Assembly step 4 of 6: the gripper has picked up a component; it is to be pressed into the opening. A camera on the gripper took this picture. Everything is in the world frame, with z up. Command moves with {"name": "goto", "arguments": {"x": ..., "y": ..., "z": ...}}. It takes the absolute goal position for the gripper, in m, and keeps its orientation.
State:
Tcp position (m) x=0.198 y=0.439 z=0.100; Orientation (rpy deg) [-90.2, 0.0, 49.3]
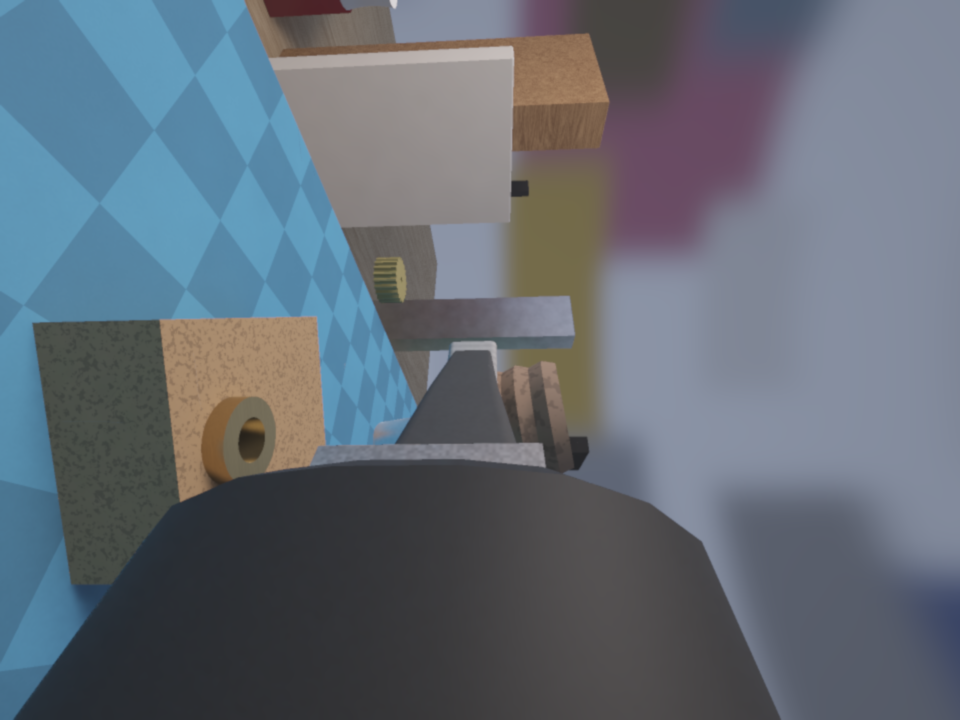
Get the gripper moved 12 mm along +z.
{"name": "goto", "arguments": {"x": 0.198, "y": 0.439, "z": 0.112}}
